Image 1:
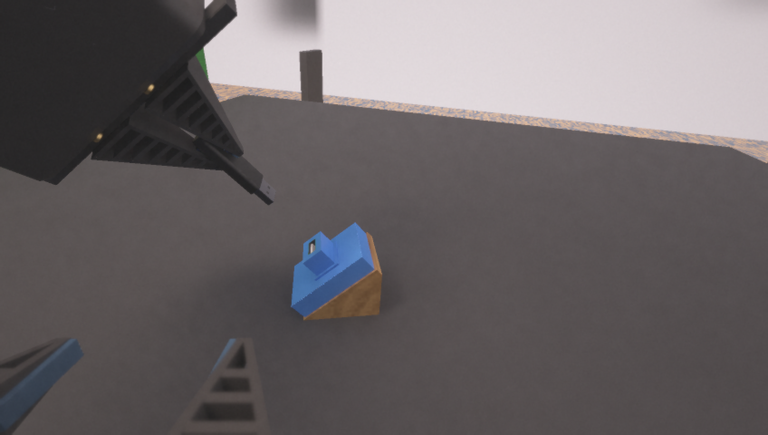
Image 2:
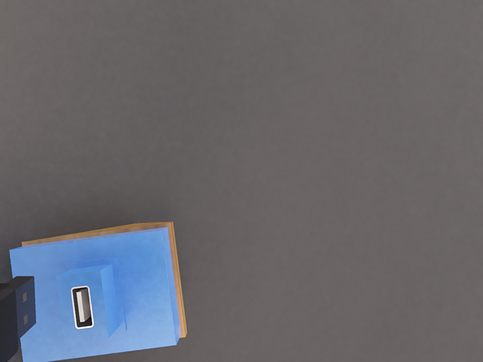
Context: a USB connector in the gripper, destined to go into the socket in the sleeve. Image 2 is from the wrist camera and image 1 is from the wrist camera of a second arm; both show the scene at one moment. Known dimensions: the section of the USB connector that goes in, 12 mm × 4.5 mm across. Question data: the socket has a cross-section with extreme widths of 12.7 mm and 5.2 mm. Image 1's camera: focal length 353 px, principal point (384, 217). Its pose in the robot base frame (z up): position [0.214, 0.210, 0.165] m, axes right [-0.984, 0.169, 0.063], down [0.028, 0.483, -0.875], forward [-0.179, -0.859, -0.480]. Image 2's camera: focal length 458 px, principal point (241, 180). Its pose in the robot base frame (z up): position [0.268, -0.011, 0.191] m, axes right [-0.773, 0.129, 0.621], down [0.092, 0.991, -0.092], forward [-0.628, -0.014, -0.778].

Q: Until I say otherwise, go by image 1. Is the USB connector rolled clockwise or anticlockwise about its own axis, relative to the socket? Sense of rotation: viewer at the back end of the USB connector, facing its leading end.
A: Clockwise
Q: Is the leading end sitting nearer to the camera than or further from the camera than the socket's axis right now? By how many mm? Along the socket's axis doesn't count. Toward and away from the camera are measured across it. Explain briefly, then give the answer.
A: Image 1: leading end at (272, 198), socket at (311, 246)
Image 2: leading end at (26, 299), socket at (82, 307)
Let g be the gap along the axis, d the offset away from image 1's camera, and s the offset downward in image 1
s ≈ -5.0 mm
In image 1 it looks 37.3 mm out along the axis: 0.91 g + 0.41 d = 37.3
In image 2 it looks -9.6 mm across the axis (down is positive): -0.99 d - 0.11 s = -9.6
Solving: g = 36.4 mm, d = 10.3 mm
Answer: Further, 10.3 mm
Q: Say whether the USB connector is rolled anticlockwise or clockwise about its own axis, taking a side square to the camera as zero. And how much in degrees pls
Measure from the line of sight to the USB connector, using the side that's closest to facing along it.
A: Clockwise, 30 deg
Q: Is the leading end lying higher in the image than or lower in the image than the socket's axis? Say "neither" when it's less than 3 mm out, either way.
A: Higher
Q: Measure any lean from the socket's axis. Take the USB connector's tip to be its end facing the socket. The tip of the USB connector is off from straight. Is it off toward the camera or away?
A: away
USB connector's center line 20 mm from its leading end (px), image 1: (247, 175)
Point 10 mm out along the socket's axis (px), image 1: (300, 236)
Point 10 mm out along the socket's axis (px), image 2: (70, 316)
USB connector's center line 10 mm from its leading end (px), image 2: (6, 315)
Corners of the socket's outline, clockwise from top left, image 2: (71, 288), (87, 286), (92, 325), (76, 327)
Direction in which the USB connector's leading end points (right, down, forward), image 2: [-0.02, -0.09, 1.00]
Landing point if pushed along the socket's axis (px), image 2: (79, 272)
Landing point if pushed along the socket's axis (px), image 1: (312, 236)
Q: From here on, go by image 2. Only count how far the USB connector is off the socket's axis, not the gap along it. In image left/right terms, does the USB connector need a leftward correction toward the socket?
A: No
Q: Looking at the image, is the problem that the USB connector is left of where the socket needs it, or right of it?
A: It's left of it.
